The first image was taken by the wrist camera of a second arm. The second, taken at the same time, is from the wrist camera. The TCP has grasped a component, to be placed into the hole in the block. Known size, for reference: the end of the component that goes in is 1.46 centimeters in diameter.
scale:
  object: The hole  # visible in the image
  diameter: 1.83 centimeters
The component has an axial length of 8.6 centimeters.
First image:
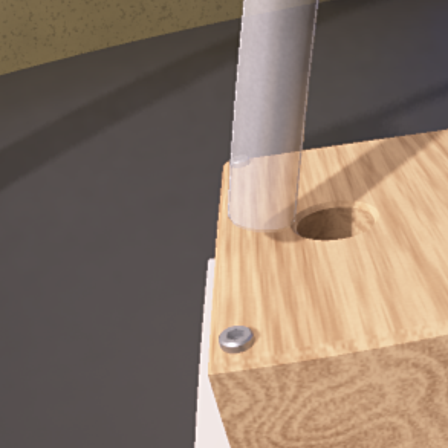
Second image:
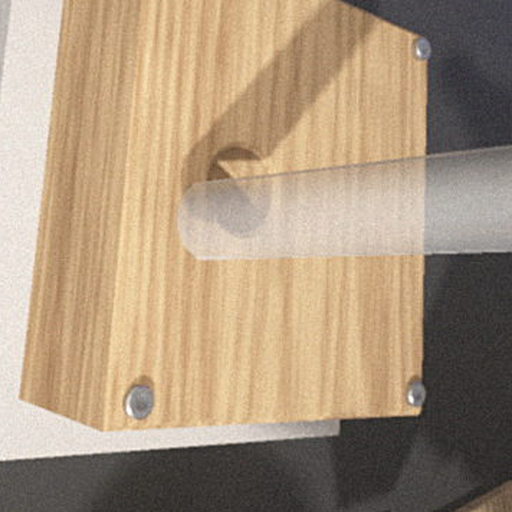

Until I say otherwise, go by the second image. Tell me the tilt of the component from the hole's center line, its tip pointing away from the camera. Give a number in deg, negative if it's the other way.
-13
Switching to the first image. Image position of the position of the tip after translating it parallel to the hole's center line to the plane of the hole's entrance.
(266, 248)
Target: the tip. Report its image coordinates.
(261, 220)
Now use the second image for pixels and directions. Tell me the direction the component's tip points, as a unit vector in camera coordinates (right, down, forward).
[-0.76, 0.10, 0.64]
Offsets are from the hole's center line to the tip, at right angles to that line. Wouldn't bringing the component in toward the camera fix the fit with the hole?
No
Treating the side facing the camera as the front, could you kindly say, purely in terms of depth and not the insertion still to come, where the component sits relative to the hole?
In front of it
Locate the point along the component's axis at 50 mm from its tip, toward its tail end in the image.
(465, 201)
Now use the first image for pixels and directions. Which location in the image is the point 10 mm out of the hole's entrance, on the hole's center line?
(329, 179)
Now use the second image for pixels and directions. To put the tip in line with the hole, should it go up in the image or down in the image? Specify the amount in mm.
Up, 5.4 mm
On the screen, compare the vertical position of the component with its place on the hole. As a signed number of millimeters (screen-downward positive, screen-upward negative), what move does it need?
-5.4 mm
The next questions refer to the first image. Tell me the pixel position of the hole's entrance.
(334, 219)
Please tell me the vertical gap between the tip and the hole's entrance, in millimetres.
6.8 mm
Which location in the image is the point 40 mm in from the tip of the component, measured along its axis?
(277, 31)
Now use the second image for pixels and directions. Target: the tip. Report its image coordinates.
(199, 221)
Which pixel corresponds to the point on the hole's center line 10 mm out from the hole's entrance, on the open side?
(276, 185)
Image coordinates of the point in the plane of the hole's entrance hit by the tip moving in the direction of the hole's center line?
(178, 222)
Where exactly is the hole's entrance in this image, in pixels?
(244, 189)
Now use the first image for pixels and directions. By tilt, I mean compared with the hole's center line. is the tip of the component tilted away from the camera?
no
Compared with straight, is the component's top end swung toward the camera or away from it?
The top end is swung away from the camera.
